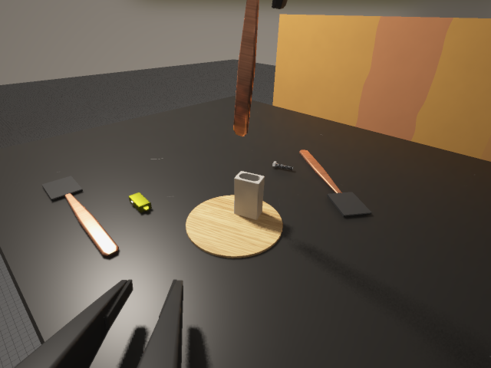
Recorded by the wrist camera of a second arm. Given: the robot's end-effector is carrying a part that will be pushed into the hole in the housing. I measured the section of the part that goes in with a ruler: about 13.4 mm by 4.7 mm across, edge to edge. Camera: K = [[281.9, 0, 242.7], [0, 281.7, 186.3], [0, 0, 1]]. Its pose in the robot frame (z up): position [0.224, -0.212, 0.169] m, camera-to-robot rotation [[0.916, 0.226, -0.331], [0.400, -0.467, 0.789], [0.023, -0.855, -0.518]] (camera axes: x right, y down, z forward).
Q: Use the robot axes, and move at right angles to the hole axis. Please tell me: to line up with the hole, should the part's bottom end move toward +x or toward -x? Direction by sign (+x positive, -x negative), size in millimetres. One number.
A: 10.2

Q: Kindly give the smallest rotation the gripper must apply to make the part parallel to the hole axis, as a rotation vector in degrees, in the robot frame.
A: [-7, -7, 0]

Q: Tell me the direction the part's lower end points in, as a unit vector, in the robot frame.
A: [-0.13, 0.12, -0.98]

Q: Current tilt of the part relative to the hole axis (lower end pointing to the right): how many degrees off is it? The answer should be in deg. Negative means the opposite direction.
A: -4

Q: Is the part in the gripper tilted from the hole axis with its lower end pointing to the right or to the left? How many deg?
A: left, 4 deg

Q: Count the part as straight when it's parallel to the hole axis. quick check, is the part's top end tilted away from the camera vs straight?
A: no

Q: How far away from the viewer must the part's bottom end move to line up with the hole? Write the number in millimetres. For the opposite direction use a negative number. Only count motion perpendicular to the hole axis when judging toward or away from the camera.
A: -3.5

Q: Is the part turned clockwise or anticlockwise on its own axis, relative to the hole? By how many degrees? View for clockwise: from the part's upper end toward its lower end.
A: Hard to tell from this view: somewhere between 11 deg clockwise and 19 deg anticlockwise. A closer look or another angle would help.

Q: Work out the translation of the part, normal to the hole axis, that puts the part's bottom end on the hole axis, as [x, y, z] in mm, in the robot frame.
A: [10.2, 0.4, 0.0]

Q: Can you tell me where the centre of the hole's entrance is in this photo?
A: [249, 177]

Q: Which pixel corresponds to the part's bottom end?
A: [240, 134]

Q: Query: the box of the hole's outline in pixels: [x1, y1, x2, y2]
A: [239, 173, 260, 181]

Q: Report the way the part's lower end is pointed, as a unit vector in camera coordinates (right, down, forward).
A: [-0.09, 0.76, 0.65]

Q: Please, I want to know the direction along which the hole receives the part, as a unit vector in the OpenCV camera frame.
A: [-0.02, 0.85, 0.52]

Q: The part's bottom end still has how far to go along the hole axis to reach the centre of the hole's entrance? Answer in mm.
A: 39.1 mm

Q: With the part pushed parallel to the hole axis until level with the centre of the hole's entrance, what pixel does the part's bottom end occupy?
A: [239, 174]

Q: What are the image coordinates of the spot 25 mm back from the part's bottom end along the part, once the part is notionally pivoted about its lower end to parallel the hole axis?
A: [240, 105]
